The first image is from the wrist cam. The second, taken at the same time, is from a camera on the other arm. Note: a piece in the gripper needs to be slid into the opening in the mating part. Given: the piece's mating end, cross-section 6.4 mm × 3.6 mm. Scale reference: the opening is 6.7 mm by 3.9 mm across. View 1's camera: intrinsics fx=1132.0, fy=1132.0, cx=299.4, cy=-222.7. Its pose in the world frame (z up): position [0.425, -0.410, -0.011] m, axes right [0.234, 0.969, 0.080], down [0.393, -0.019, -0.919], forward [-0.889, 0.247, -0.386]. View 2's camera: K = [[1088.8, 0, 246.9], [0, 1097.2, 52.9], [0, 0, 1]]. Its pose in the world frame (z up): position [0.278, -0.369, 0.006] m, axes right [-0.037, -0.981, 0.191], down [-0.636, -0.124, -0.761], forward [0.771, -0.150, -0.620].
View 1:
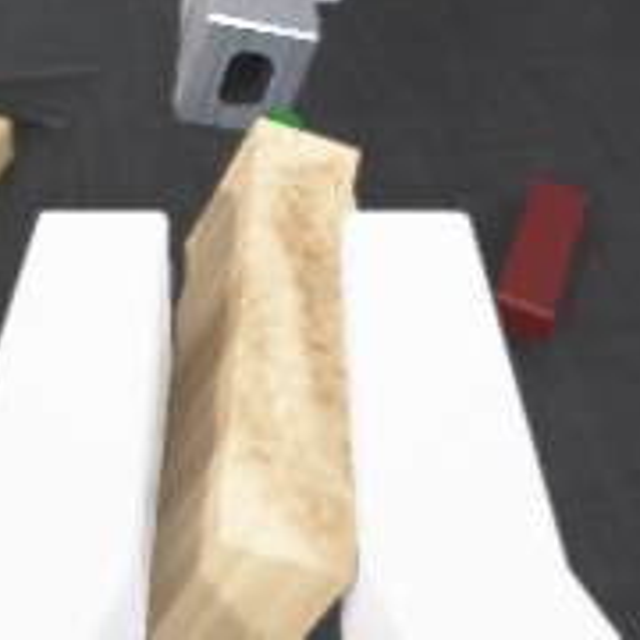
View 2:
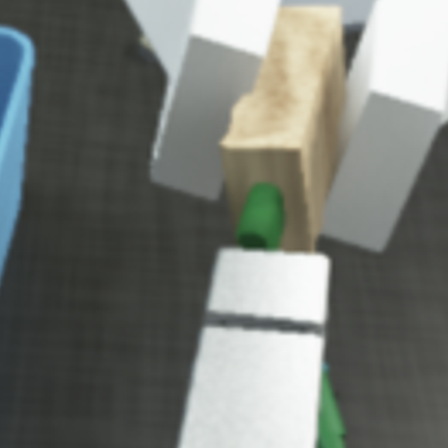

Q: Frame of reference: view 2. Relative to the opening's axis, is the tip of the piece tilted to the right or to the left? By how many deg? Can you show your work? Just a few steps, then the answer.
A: Tip at (253, 254)
30 mm back along its center line: (303, 91)
If it were straight, that would be at (280, 93)
The difference has a component of 22.3 px to the right
At about 8.07 px/mm, that's 22.3 / 8.07 = 2.8 mm
Its rear end leans asin(2.8 / 30) = 5° that way, so its tip points to the left
Answer: Left, 5°

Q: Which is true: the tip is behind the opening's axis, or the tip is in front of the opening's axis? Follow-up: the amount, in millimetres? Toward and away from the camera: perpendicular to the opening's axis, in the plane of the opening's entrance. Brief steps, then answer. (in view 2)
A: View 2: tip at (253, 254), opening at (271, 303)
View 1: tip at (275, 131), opening at (245, 80)
Let g be the gap along the axis, d the offset away from view 2's camera, and s the offset to the right in view 2
s ≈ -2.5 mm
In view 2 it looks 4.5 mm out along the axis: 0.69 g - 0.72 d - 0.01 s = 4.5
In view 1 it looks 4.3 mm out along the axis: 0.71 g + 0.7 d - 0.12 s = 4.3
Solving: g = 6.0 mm, d = -0.4 mm
Answer: In front, 0.4 mm

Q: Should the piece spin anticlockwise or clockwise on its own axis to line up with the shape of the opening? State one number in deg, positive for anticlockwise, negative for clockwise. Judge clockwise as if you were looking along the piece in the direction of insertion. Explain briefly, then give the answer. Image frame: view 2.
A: Across its tip, its midline runs from (238, 253) to (268, 255)
Matched to the opening, that would run from (238, 251) to (268, 256)
So it's rolled about 7° clockwise
Answer: 7

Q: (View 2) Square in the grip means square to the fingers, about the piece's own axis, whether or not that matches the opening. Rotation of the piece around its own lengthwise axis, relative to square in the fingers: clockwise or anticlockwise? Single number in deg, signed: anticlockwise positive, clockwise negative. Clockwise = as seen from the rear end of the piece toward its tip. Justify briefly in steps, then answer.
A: Across its tip, its midline runs from (238, 253) to (268, 255)
Square in the fingers, that would run from (239, 249) to (268, 259)
So it's rolled about 22° clockwise
Answer: -22

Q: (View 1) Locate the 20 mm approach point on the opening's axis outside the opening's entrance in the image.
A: (247, 272)

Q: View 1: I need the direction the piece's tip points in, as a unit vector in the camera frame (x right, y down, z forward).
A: [0.04, -0.46, 0.89]

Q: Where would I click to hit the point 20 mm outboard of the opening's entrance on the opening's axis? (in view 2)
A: (288, 177)

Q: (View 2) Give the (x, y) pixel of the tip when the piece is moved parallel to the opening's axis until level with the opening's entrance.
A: (246, 296)

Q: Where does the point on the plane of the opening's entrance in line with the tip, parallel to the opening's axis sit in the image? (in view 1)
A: (273, 80)

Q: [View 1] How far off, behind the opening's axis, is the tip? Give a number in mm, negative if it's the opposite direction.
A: 0.1

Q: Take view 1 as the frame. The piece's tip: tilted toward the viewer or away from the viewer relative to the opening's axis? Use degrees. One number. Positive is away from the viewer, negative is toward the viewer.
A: 3

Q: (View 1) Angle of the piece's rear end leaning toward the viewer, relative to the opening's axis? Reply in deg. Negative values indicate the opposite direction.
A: 3

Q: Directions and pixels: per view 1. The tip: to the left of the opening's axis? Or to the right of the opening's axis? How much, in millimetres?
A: Right, 2.5 mm
